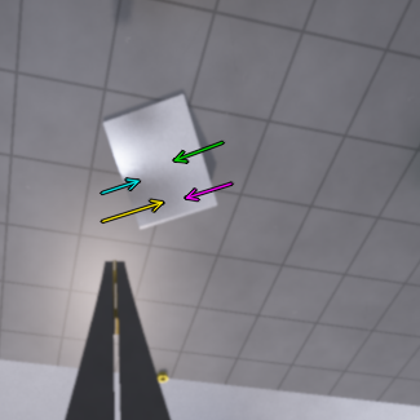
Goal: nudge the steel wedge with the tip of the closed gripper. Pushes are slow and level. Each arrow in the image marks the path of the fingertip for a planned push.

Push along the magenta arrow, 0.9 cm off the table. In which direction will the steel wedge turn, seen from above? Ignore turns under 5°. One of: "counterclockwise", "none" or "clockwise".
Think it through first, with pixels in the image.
The push goes from (231, 183) to (186, 197).
In the image, it goes mostly left.
The center of mass is at (163, 174).
The push's line passes below the center of mass.
Pushing left, below the center of mass, turns it clockwise.
Answer: clockwise
